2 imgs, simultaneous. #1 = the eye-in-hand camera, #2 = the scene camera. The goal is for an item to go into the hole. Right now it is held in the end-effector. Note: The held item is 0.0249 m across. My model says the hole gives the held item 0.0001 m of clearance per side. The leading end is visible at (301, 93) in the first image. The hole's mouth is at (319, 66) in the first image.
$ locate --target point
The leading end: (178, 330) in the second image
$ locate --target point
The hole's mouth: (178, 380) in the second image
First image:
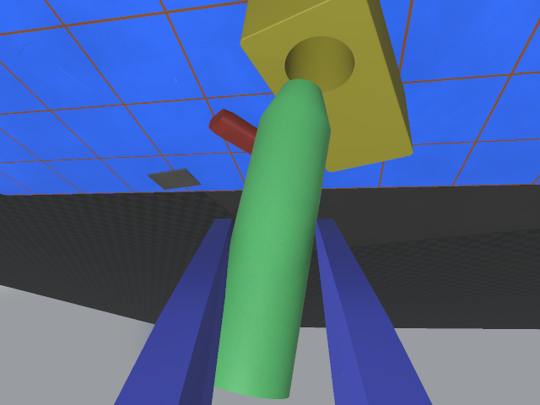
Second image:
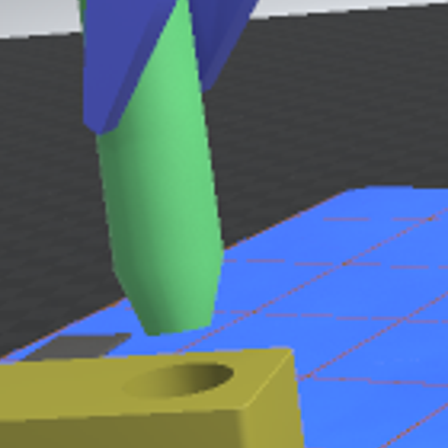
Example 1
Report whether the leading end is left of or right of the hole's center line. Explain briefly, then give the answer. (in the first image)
Leading end at (301, 93), hole at (319, 66)
Gap along the axis ≈ 9.4 mm
Pushed straight in, it lands at (302, 74)
Its miss has a component of 16.1 px left
Scale that way ≈ 2.73 px/mm
Offset = 16.1 / 2.73 = 5.9 mm
So: left
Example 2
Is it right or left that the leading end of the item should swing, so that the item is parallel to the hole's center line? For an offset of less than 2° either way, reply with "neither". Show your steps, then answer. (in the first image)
Leading end at (301, 93)
50 mm back along its center line: (275, 224)
If it were straight, that would be at (295, 217)
The difference has a component of 20.7 px left
At about 3.31 px/mm, that's 20.7 / 3.31 = 6.3 mm
Its tail end leans asin(6.3 / 50) = 7° that way, so its leading end points right
So: left
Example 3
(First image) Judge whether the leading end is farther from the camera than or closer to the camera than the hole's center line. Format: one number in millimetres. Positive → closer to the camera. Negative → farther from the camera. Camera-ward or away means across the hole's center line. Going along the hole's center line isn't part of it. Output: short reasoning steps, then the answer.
The first image: leading end at (301, 93), hole at (319, 66)
The second image: leading end at (178, 330), hole at (178, 380)
Let g be the gap along the axis, d the offset away from the first image's camera, and s the offset to the right in the first image
s ≈ -5.9 mm
In the first image it looks 8.6 mm out along the axis: 0.65 g + 0.76 d + 0.03 s = 8.6
In the second image it looks 10.9 mm out along the axis: 0.96 g + 0.19 d - 0.2 s = 10.9
Solving: g = 9.4 mm, d = 3.5 mm
So: -3.5
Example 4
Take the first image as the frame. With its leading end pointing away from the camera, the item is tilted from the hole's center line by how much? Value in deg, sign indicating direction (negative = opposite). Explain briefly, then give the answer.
If it were straight, the item would be seen about 44° from end-on
It's seen about 53° from end-on
Its tail end leans 53 - 44 = 9° farther from the camera, so its leading end points closer to the camera
So: -9
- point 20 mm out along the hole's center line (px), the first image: (318, 108)
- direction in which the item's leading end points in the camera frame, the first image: [0.20, -0.92, 0.34]
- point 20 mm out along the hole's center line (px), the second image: (167, 292)
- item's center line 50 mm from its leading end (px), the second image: (147, 108)
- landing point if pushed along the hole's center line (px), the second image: (183, 371)
